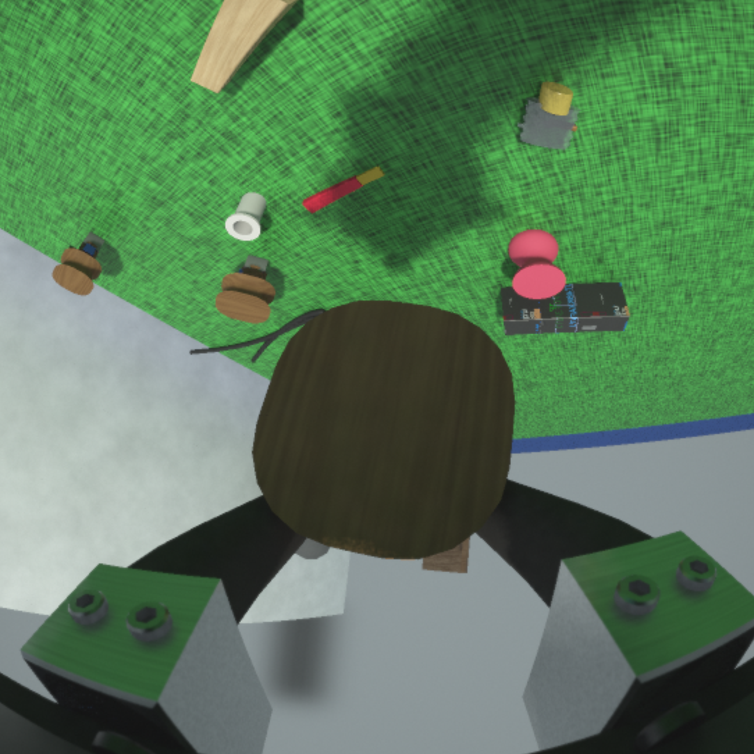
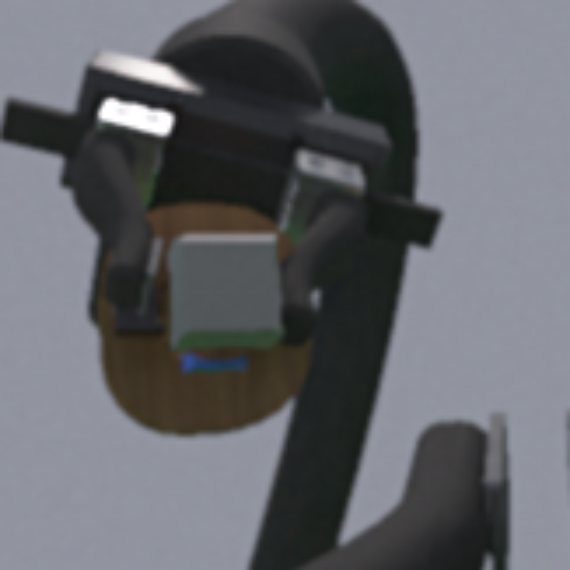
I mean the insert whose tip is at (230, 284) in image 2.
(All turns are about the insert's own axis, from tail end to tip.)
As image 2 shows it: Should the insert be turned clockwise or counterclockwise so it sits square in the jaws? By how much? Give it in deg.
15 deg clockwise

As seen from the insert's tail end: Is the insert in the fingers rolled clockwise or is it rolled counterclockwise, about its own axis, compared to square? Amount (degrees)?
15 deg clockwise

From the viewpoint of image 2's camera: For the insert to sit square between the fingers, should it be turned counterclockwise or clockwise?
clockwise

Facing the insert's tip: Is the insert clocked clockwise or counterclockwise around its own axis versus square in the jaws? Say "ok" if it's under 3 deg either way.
counterclockwise
